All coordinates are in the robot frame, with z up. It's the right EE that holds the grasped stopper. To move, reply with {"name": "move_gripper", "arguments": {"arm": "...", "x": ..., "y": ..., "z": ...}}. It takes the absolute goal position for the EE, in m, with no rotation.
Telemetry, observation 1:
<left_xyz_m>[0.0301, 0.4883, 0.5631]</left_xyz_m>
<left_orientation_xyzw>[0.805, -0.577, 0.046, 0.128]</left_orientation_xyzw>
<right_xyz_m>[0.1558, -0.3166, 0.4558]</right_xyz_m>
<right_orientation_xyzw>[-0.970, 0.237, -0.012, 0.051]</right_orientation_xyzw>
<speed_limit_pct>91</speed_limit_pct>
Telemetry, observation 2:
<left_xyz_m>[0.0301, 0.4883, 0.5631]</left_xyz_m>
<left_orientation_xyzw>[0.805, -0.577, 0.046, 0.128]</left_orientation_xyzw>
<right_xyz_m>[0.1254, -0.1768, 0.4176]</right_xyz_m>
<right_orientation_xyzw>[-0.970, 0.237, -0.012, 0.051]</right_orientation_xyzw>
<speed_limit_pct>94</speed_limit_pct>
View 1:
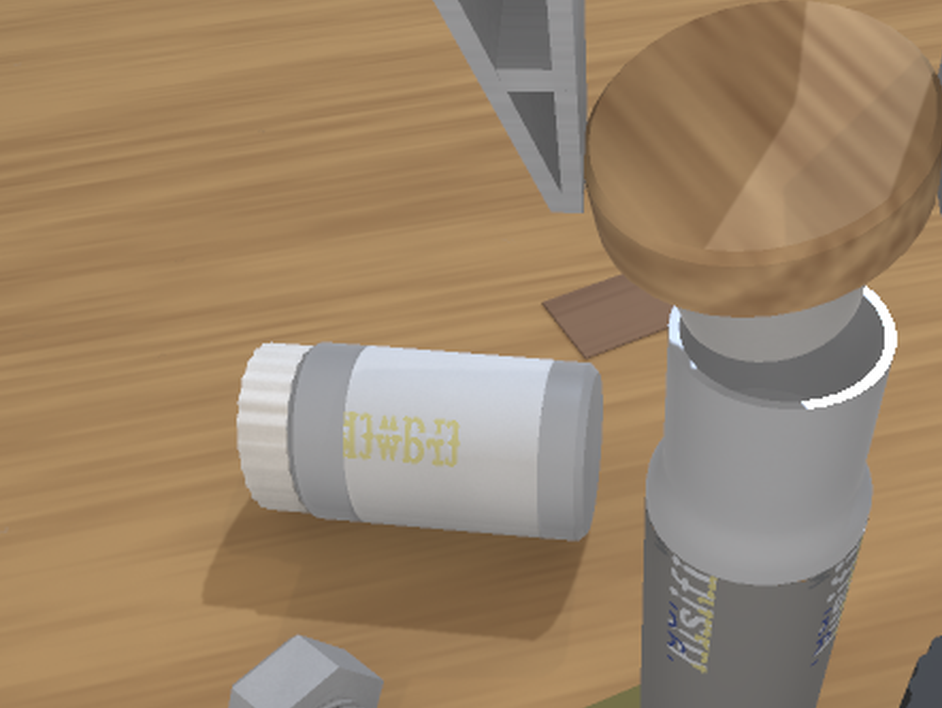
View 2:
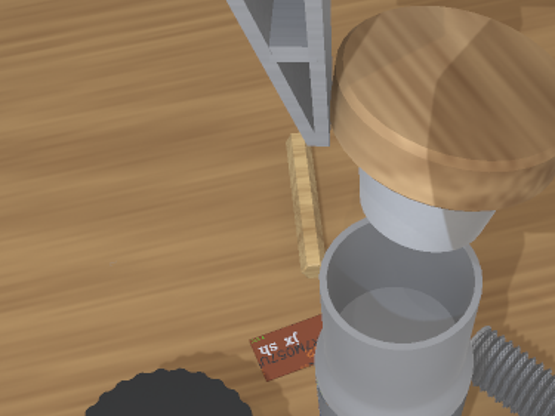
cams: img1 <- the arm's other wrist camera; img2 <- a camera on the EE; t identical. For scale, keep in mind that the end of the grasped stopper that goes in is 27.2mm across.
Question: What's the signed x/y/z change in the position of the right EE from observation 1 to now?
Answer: [-0.0304, 0.1398, -0.0382]
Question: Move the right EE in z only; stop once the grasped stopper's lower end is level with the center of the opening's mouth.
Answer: {"name": "move_gripper", "arguments": {"arm": "right", "x": 0.1254, "y": -0.1768, "z": 0.4056}}
